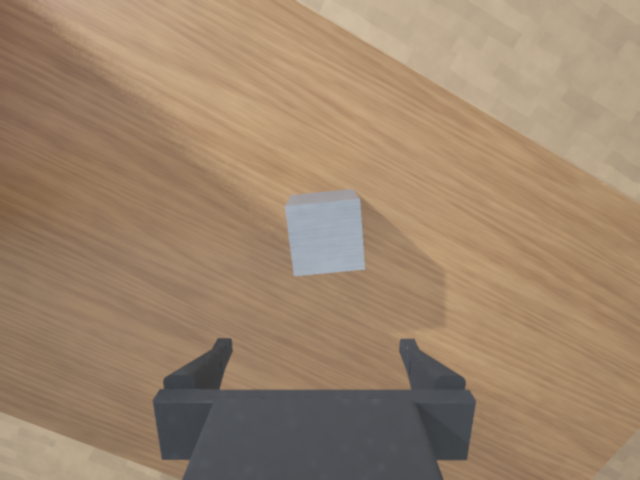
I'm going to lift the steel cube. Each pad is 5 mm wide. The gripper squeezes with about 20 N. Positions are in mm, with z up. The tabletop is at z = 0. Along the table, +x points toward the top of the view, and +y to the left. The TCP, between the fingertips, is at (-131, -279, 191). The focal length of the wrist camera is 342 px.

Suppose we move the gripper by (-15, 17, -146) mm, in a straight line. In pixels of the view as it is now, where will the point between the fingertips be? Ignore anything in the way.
(298, 265)

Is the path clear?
No.

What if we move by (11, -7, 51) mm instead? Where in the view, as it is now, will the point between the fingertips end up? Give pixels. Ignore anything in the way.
(338, 409)

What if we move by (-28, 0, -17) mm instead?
(316, 372)

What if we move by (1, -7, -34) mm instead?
(329, 307)

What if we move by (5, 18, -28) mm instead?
(282, 306)

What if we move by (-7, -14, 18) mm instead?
(349, 384)

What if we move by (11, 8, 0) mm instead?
(298, 324)

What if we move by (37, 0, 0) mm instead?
(315, 268)

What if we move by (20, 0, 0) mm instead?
(315, 305)
